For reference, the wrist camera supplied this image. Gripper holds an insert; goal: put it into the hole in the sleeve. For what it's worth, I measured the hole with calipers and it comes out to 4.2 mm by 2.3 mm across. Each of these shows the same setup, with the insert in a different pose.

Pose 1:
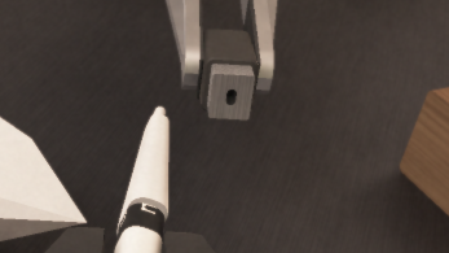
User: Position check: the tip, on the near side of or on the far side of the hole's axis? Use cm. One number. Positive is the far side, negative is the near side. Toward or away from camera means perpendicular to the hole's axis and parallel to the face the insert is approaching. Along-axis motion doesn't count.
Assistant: -1.04
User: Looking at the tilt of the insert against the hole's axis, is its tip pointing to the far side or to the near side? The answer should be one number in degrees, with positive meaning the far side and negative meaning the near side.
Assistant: -3
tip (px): [158, 114]
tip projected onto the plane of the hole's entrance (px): [159, 63]
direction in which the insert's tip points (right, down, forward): [0.09, -0.59, 0.80]

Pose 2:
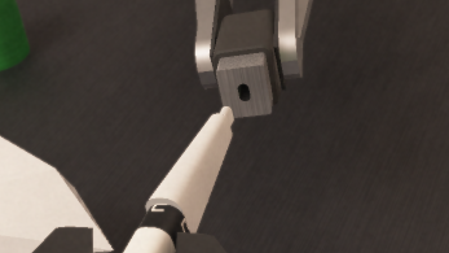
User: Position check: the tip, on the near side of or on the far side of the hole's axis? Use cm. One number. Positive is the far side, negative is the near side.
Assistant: -0.04
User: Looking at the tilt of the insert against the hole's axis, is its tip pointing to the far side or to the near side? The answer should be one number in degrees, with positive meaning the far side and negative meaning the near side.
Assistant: -4
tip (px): [228, 114]
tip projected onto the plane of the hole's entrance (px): [232, 89]
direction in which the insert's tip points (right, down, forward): [0.37, -0.59, 0.72]

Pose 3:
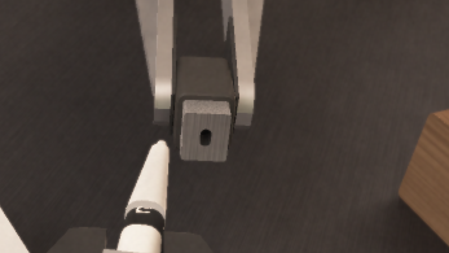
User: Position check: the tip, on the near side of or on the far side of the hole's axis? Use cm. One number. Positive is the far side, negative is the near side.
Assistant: -0.06
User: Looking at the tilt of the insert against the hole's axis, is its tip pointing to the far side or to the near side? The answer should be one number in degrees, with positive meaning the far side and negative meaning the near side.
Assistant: 9
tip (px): [161, 148]
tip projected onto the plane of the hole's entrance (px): [161, 137]
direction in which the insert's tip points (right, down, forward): [0.10, -0.41, 0.91]

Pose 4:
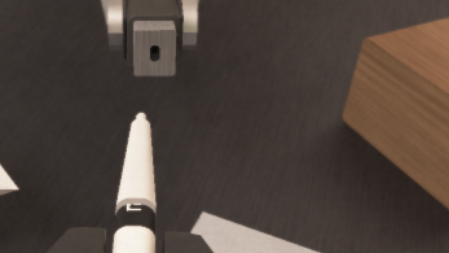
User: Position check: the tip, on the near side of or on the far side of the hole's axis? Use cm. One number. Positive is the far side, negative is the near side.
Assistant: 0.11
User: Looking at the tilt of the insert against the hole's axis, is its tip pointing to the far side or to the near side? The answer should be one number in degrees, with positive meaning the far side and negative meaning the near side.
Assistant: 0
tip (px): [141, 120]
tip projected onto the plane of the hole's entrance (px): [137, 59]
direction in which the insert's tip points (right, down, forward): [0.01, -0.56, 0.83]

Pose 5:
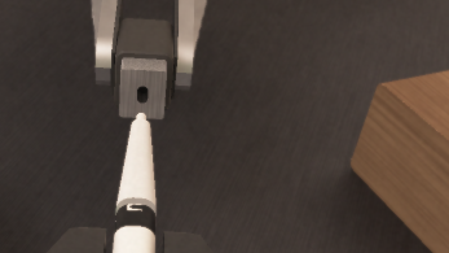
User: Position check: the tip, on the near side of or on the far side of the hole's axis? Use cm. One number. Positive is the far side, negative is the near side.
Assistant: 0.00
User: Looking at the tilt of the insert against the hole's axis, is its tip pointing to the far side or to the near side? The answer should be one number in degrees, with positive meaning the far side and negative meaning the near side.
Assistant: 0
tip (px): [141, 120]
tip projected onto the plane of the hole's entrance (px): [142, 94]
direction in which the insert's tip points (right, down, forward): [0.01, -0.56, 0.83]

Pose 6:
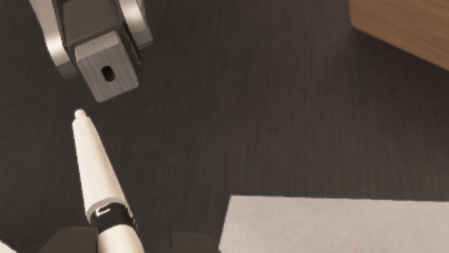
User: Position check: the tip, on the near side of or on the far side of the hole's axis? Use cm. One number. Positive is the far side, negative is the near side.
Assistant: 0.15
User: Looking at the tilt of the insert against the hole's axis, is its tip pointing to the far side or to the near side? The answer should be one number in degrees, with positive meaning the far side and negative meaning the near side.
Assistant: 3
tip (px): [81, 116]
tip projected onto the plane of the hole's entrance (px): [76, 86]
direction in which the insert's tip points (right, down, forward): [-0.24, -0.57, 0.79]

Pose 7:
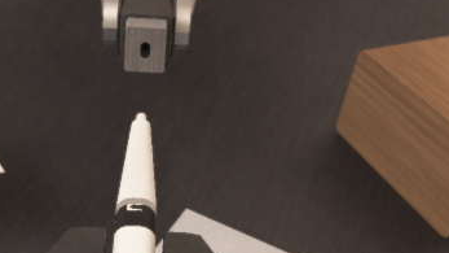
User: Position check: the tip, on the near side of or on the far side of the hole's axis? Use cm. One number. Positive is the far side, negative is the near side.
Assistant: 0.00
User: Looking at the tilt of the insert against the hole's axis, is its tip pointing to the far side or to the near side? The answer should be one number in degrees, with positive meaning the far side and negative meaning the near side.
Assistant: 0
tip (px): [141, 120]
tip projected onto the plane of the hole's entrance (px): [145, 50]
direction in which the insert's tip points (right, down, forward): [0.01, -0.55, 0.83]
